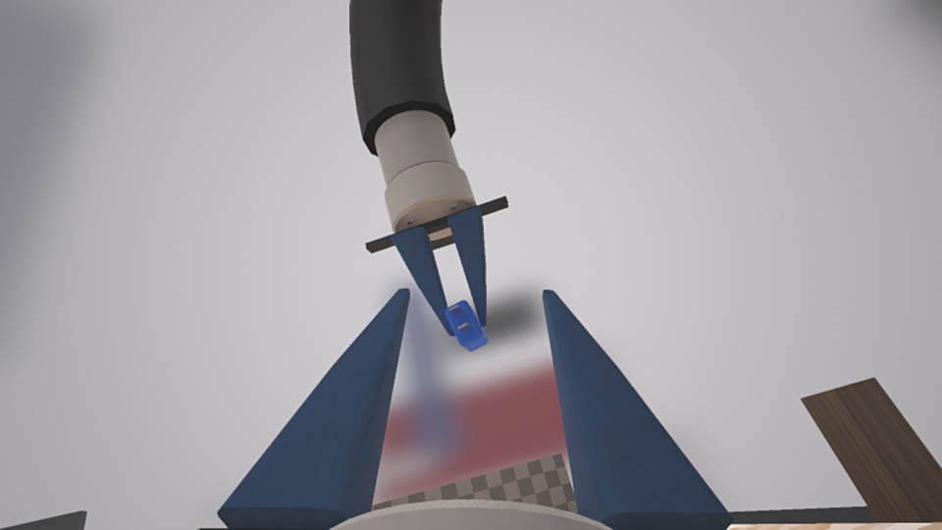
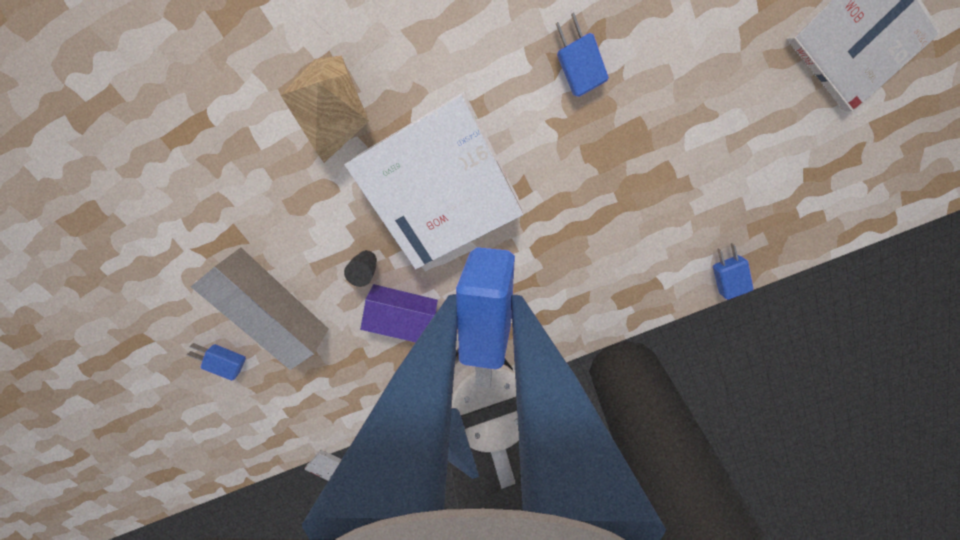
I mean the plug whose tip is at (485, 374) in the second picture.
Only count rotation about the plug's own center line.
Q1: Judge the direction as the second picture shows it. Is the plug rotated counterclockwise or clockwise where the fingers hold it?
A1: Clockwise
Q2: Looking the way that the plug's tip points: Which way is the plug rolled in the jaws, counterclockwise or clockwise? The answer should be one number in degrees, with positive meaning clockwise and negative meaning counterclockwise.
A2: 10
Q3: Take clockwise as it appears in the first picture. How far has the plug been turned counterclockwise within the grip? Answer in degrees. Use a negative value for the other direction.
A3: 10
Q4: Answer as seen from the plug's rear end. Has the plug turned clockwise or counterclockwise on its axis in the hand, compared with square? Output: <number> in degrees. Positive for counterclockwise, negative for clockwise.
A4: -10
